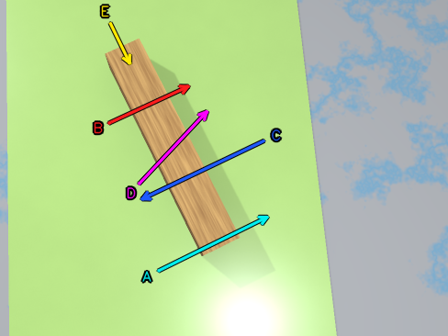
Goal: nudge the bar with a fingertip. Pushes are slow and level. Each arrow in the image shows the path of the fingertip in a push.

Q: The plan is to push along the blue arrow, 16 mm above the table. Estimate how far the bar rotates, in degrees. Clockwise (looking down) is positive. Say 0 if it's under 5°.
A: 36
